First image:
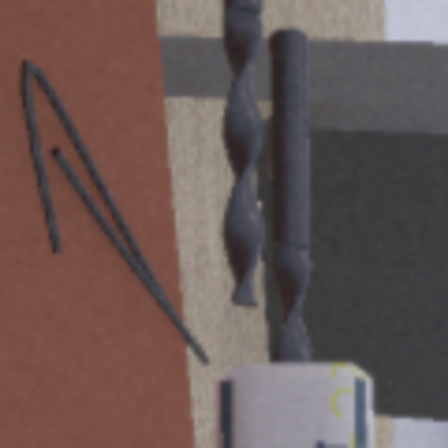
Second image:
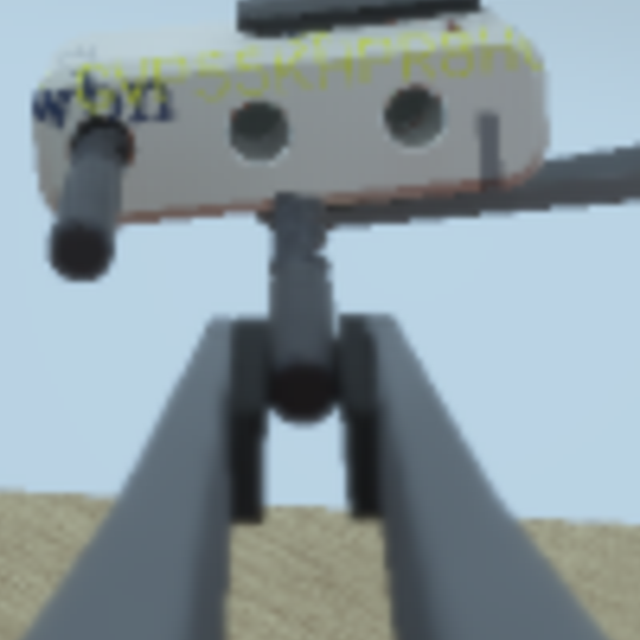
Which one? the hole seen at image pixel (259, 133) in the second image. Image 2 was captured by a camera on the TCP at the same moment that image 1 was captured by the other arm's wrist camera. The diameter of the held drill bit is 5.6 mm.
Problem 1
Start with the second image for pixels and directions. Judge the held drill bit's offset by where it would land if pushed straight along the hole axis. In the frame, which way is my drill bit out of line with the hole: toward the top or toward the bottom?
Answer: bottom
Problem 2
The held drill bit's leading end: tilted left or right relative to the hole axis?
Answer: right
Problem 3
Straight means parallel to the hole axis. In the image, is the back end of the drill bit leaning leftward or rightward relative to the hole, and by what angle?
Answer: Leftward, 3°
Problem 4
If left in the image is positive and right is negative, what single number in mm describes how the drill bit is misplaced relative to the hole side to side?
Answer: -3.6 mm
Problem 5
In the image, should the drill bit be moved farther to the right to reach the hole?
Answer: No
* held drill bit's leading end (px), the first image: x=244, y=304
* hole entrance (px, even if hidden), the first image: x=293, y=386
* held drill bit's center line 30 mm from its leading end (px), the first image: x=242, y=85
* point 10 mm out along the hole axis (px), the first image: x=292, y=312
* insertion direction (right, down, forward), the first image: [0.02, 1.00, -0.08]
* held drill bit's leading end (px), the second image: x=298, y=206
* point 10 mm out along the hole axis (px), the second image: x=262, y=147
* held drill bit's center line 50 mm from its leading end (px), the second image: x=301, y=317
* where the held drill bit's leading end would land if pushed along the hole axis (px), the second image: x=293, y=188
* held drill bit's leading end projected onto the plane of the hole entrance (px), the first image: x=245, y=385
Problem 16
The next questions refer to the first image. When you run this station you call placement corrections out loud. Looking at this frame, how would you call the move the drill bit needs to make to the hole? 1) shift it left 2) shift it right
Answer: 2
